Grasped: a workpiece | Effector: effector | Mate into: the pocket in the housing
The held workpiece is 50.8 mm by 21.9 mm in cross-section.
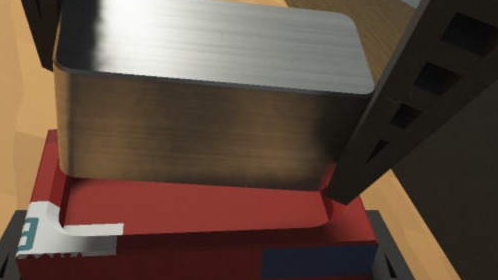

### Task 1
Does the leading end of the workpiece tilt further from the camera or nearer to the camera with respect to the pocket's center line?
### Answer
Further
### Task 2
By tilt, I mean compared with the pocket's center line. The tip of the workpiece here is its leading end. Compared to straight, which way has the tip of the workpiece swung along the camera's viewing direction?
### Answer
Away from the camera
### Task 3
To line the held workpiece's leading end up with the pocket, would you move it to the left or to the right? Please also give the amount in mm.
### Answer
Left, 0.2 mm
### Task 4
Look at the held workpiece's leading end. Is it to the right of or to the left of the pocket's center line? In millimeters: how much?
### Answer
Right, 0.2 mm
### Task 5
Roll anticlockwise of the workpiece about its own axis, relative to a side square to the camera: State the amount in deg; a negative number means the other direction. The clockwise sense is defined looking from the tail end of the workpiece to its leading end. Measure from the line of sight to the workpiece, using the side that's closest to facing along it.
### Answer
+11
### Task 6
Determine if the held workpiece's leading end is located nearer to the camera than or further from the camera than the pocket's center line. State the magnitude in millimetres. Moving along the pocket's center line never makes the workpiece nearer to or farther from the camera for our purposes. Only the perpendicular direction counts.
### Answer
Nearer, 3.4 mm
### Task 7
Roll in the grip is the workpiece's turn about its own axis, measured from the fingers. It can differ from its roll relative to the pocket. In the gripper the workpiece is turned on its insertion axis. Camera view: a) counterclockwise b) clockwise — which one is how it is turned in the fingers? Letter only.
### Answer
a
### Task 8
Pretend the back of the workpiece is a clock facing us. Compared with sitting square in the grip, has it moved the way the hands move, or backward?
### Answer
It has moved backward, 28°.
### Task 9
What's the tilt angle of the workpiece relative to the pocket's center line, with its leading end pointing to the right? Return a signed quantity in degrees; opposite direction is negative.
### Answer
-9
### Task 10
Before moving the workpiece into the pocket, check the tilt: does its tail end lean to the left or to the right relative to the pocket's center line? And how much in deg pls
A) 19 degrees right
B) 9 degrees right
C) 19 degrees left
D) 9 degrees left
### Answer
B
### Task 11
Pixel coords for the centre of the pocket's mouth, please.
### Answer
(195, 178)
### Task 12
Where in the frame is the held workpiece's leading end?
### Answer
(195, 142)
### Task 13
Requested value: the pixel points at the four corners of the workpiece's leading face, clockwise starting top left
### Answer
(71, 95), (308, 114), (325, 192), (60, 176)
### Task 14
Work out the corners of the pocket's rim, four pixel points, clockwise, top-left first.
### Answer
(69, 143), (313, 135), (341, 219), (52, 230)
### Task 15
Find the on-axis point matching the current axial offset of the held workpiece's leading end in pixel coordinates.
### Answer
(194, 132)
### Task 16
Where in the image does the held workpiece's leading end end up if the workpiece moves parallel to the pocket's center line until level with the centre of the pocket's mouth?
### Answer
(196, 188)
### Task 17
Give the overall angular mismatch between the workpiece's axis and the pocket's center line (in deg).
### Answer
14 degrees
